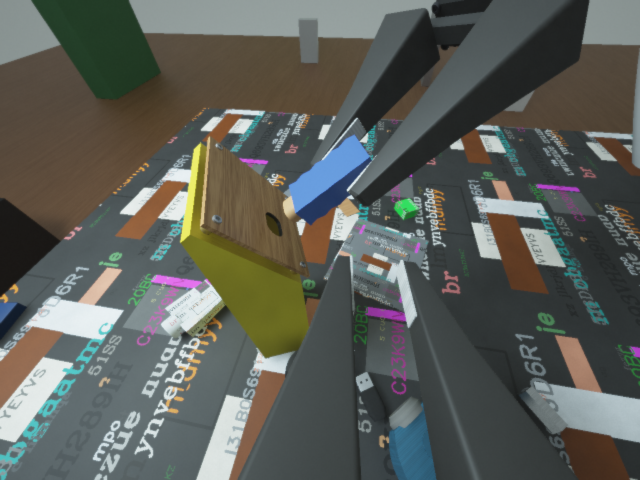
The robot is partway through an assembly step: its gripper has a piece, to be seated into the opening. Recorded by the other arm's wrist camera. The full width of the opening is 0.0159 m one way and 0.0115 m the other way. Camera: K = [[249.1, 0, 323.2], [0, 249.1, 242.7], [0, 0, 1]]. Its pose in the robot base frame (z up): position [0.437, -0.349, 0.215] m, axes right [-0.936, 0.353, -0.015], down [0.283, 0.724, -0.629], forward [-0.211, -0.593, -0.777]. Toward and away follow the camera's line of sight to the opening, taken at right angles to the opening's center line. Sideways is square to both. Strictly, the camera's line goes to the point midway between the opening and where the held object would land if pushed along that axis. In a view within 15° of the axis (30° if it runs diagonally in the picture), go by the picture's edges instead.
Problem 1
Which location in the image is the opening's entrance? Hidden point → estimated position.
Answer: [274, 224]
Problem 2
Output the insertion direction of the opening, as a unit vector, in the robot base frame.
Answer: [0.81, -0.09, -0.58]
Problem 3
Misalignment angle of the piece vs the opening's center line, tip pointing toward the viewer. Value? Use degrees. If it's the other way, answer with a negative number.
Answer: 1
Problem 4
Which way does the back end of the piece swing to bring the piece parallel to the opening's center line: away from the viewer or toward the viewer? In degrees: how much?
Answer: 1° toward
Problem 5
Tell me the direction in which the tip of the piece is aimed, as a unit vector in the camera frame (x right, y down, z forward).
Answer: [-0.79, 0.53, 0.32]
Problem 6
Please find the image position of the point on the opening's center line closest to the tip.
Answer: [289, 212]
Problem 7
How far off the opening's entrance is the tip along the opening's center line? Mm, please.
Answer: 12 mm
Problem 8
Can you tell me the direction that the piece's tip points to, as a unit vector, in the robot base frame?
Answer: [0.82, -0.08, -0.57]
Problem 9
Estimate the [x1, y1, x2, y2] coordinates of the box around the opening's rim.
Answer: [266, 212, 281, 235]
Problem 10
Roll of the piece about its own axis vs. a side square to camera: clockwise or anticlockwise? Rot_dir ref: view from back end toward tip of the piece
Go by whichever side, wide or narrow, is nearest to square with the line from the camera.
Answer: anticlockwise
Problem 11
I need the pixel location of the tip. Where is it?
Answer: [289, 212]
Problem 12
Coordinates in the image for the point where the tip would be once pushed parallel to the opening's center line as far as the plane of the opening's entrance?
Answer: [274, 224]
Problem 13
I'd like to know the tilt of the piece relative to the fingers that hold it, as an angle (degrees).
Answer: 19
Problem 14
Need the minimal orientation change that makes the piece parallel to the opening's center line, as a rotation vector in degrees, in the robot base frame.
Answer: [0, 1, -1]
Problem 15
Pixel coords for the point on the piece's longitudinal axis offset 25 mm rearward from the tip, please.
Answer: [325, 185]
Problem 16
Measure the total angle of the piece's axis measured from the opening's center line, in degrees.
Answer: 1
